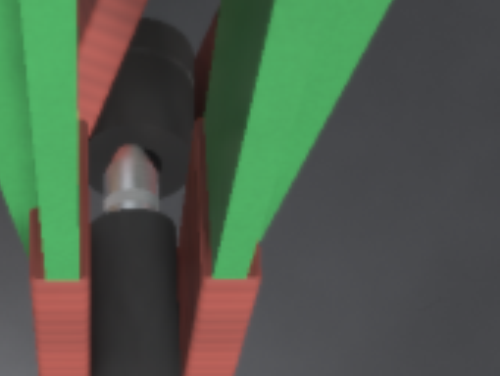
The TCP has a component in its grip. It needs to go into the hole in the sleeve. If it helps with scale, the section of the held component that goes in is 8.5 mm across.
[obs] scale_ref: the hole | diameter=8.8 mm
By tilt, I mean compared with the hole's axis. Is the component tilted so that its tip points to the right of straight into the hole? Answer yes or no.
no
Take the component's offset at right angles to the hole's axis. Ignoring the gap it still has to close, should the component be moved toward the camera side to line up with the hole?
No
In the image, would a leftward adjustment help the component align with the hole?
No
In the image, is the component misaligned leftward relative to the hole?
Yes
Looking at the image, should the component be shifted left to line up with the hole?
No
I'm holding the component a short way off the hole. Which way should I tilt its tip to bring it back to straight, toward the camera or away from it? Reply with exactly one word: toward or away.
away
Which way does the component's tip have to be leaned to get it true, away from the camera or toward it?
Away
